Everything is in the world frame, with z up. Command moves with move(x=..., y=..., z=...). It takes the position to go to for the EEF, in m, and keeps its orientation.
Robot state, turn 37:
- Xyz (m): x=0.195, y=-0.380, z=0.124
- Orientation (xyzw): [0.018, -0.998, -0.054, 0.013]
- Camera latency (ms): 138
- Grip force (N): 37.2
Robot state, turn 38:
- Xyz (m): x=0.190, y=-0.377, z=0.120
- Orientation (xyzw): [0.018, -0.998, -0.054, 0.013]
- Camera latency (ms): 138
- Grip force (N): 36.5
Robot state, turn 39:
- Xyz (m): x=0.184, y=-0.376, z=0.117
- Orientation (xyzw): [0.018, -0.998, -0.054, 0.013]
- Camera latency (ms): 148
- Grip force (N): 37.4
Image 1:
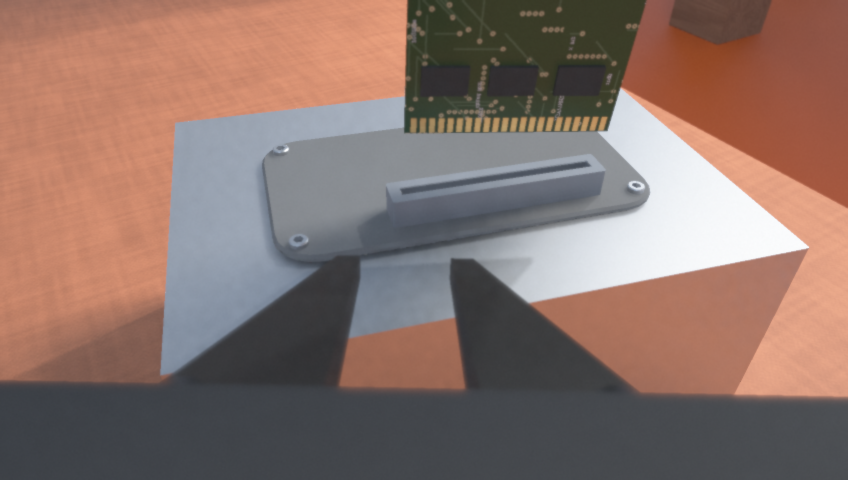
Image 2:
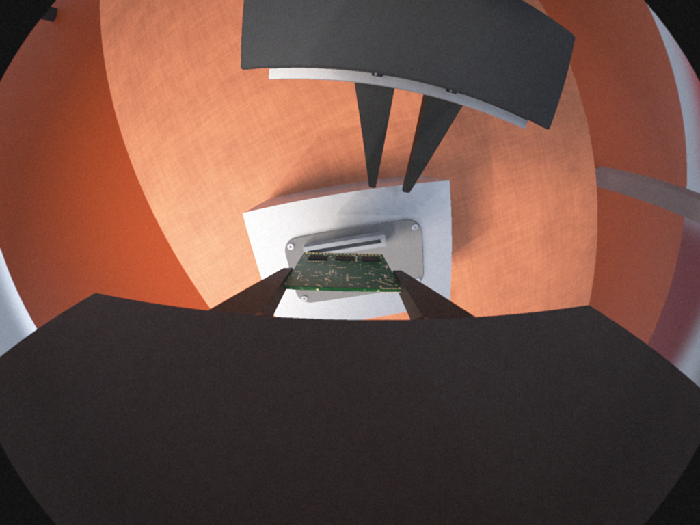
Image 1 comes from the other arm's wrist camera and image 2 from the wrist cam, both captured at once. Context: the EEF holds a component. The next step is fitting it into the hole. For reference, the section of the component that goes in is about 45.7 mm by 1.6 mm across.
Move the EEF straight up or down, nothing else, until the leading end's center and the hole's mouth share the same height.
move(x=0.184, y=-0.376, z=0.105)
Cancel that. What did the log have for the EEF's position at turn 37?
x=0.195, y=-0.380, z=0.124
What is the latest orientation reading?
[0.018, -0.998, -0.054, 0.013]
